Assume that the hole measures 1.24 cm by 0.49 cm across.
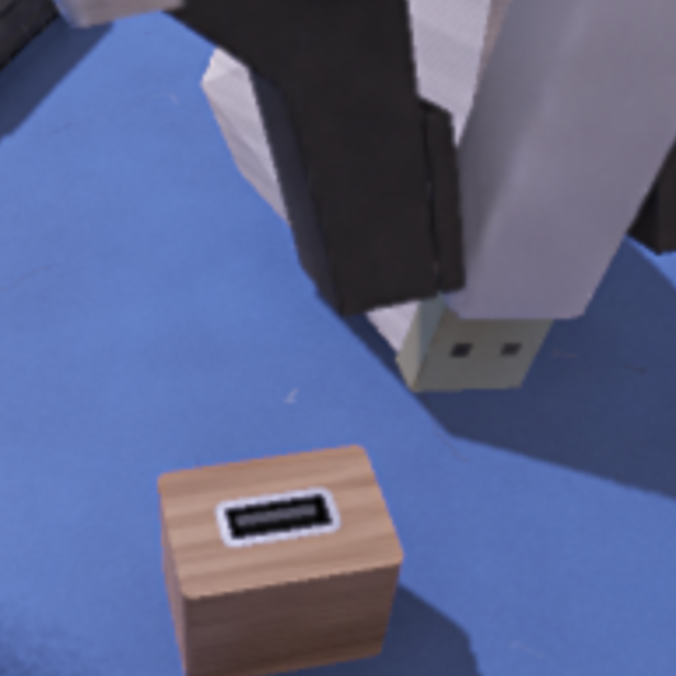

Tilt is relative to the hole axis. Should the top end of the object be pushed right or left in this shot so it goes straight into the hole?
Left.

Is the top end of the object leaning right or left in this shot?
Right.

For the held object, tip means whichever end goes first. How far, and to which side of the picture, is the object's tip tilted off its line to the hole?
9° to the left

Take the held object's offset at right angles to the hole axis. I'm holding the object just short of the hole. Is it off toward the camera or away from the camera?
It's off toward the camera.

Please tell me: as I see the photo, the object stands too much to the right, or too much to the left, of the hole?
Too much to the right

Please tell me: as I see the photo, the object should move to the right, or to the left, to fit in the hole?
To the left

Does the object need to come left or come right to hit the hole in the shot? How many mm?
Left, 16.6 mm
